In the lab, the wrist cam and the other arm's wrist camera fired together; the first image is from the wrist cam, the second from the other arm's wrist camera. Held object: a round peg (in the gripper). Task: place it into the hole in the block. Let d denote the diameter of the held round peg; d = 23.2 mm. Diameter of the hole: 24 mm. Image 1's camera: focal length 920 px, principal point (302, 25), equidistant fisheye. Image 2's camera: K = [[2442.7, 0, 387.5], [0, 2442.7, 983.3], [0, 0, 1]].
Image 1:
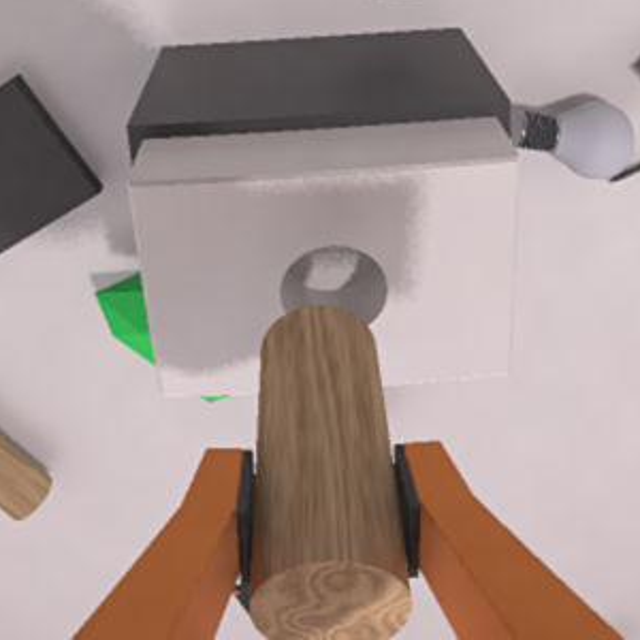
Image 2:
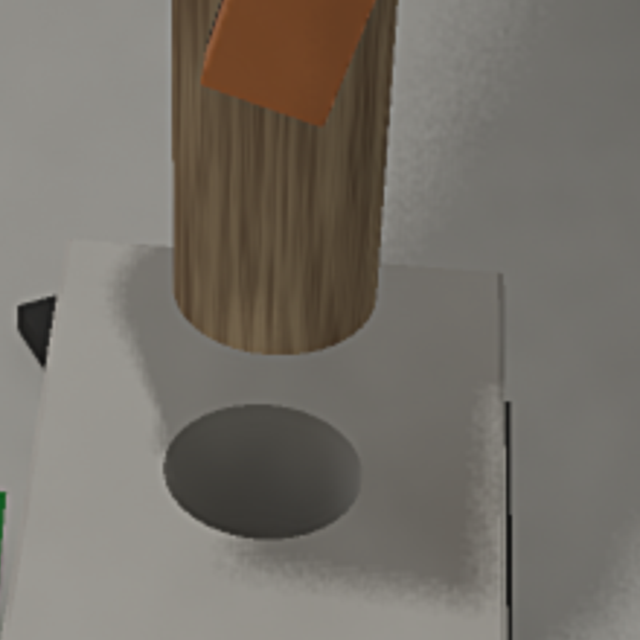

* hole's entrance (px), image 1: (334, 292)
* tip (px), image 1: (318, 353)
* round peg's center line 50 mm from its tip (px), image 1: (327, 536)
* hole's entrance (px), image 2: (263, 470)
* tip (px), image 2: (275, 289)
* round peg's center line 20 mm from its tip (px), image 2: (280, 135)
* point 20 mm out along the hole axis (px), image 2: (269, 336)
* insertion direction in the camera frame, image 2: [-0.08, 0.59, 0.80]
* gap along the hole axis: 23.4 mm
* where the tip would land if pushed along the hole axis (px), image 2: (267, 447)
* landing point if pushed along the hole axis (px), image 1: (315, 292)
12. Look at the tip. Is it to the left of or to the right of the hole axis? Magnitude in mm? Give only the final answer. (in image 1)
left, 4.1 mm
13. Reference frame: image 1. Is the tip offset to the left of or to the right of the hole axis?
left
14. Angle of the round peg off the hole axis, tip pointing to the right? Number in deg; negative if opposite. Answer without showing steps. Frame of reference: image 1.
0
